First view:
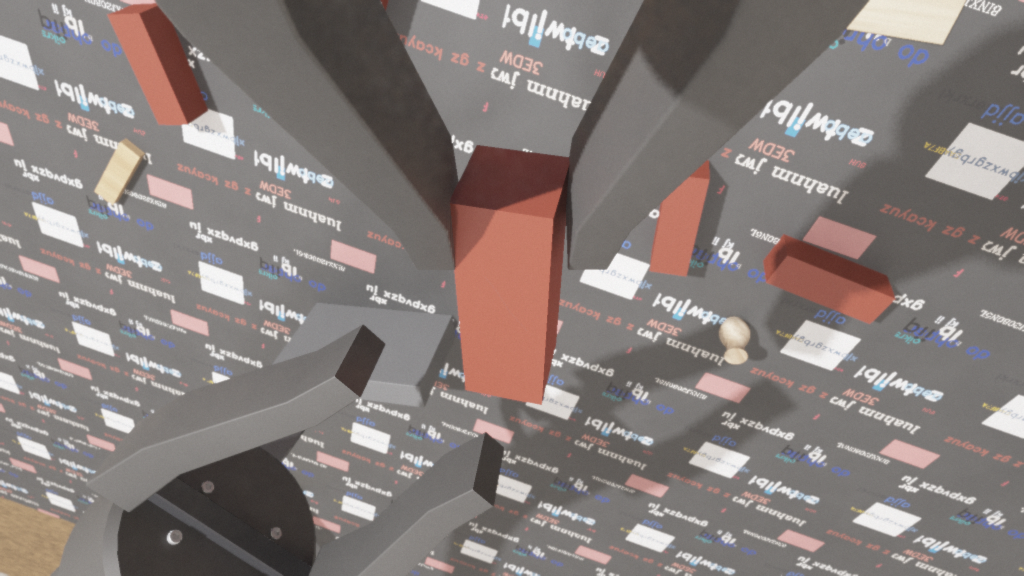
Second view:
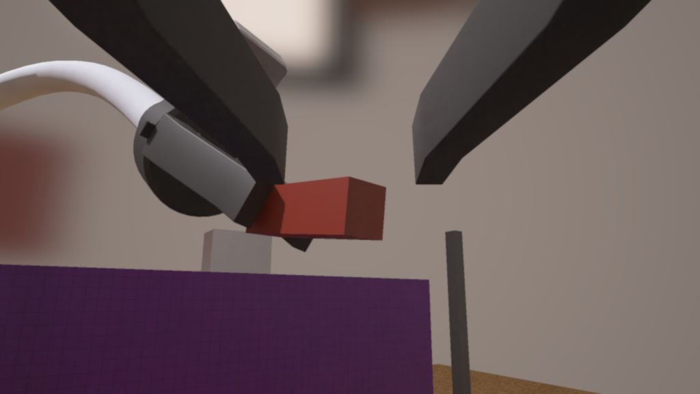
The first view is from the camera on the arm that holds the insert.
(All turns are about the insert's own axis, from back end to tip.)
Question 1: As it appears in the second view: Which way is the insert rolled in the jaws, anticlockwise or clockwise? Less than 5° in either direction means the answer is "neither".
anticlockwise

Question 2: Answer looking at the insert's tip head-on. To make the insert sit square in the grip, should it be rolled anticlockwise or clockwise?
clockwise
